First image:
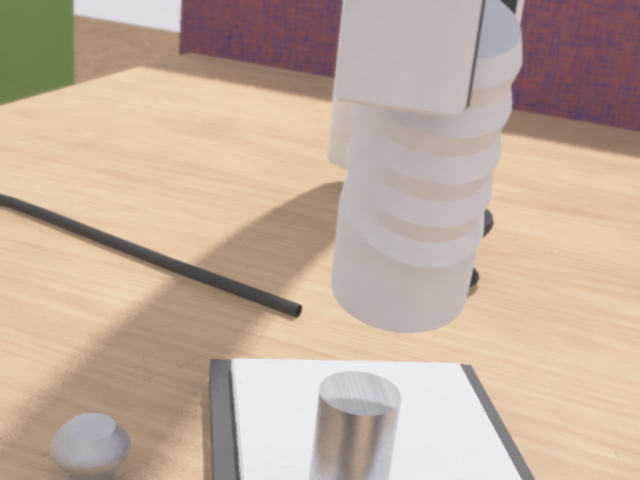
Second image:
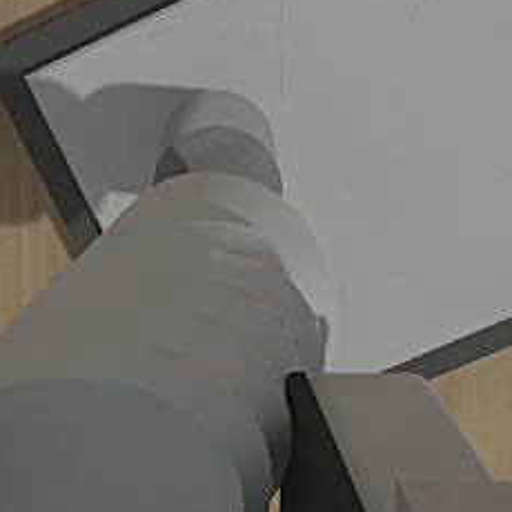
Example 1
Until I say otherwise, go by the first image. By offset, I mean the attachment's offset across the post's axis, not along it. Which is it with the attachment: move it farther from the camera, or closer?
Move it farther from the camera, 1.3 mm.
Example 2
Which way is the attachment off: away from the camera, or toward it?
toward
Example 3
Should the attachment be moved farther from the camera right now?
Yes
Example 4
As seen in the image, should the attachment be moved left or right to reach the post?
Left
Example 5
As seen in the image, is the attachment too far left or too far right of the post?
Too far right
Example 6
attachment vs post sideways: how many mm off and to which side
5.6 mm, right
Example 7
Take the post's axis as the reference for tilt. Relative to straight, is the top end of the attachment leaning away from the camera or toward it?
It leans 14.1 degrees toward the camera.
